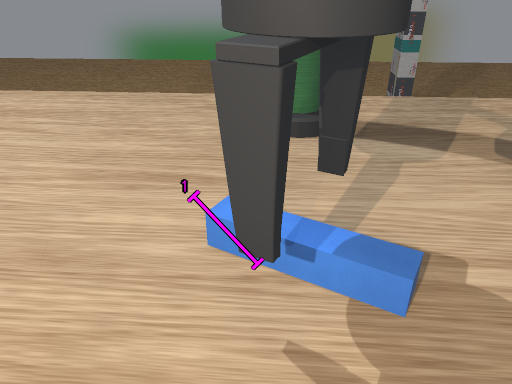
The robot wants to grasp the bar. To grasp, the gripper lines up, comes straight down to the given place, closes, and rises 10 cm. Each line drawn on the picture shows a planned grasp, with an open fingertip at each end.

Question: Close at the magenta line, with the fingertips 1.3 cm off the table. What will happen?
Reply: It slips out as the fingers close.
